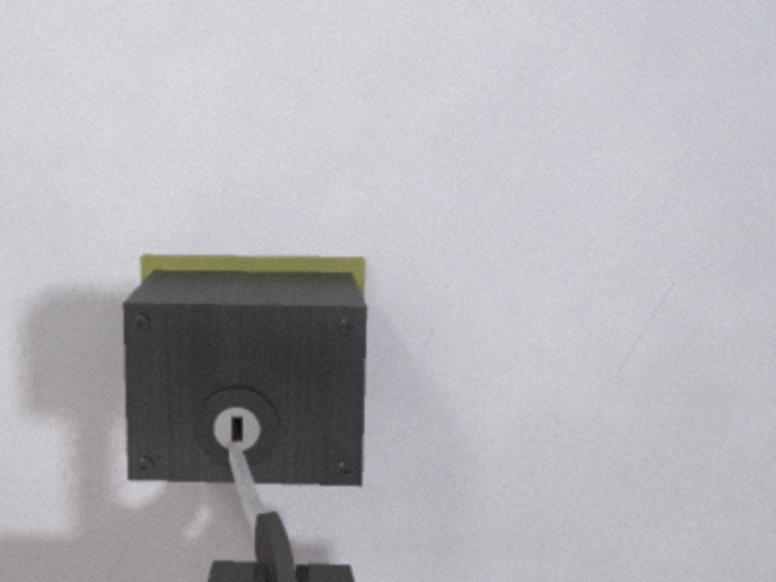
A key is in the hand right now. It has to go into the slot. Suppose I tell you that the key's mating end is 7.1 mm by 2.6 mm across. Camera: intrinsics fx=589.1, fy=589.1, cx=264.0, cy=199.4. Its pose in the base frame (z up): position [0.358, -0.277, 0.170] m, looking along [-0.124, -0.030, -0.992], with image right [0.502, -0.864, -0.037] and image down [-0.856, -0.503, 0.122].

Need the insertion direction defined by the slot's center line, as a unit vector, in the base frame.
[0.00, 0.00, -1.00]

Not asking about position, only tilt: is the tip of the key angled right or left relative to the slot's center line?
Left

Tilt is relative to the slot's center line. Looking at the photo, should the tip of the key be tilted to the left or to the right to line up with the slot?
To the right.

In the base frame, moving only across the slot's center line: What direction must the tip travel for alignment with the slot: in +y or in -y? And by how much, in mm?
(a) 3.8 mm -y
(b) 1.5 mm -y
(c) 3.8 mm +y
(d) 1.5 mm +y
d

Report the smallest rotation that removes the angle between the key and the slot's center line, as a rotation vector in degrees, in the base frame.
[-15, -7, 0]

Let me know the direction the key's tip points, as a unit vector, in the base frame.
[-0.12, 0.25, -0.96]

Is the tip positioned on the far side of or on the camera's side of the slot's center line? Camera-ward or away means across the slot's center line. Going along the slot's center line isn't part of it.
Far side

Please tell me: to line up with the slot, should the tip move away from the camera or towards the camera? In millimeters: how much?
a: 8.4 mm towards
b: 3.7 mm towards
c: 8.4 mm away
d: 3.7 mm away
b
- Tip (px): [233, 452]
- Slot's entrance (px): [236, 429]
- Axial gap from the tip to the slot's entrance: 5.9 mm
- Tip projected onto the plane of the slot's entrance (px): [235, 441]
